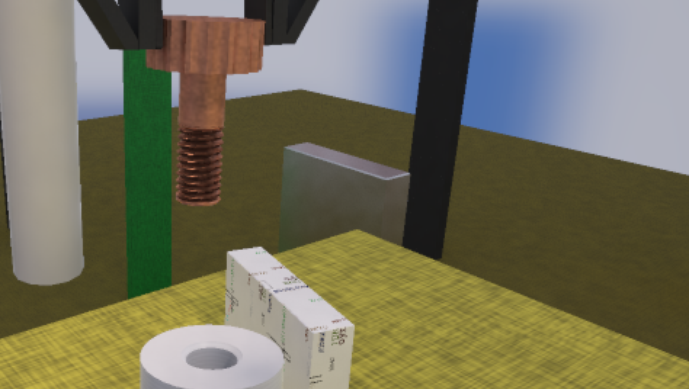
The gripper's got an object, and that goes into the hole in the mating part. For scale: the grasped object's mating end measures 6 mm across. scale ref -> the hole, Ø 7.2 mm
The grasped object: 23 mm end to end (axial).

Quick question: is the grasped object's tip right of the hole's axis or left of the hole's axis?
left
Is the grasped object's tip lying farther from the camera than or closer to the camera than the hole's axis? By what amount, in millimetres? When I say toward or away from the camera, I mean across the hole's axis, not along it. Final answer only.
closer, 0.3 mm
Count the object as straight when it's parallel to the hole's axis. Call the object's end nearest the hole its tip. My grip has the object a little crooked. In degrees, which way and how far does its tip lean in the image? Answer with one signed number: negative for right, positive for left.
2°
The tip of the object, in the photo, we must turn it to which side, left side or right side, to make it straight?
right
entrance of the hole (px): [211, 354]
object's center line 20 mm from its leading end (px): [204, 44]
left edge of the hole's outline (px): [185, 354]
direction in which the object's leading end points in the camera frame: [-0.03, 0.95, 0.30]
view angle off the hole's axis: 63°
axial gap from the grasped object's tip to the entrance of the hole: 22.4 mm
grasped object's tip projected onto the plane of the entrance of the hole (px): [196, 355]
